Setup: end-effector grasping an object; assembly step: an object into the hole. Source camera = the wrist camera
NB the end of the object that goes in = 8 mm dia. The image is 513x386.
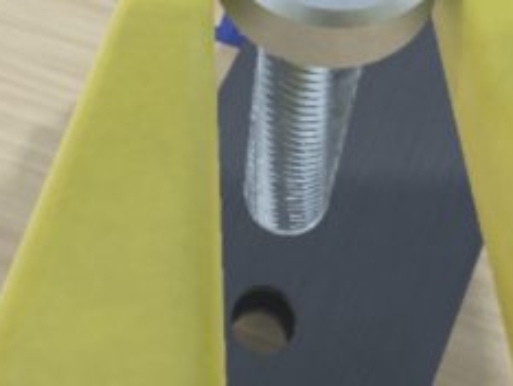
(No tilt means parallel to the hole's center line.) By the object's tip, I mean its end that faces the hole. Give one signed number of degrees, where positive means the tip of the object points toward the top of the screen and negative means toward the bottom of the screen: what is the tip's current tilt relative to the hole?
-4.7

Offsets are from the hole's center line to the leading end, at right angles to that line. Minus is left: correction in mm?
1.3 mm

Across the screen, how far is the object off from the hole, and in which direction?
1.3 mm to the left

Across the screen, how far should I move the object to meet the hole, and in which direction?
1.3 mm to the right
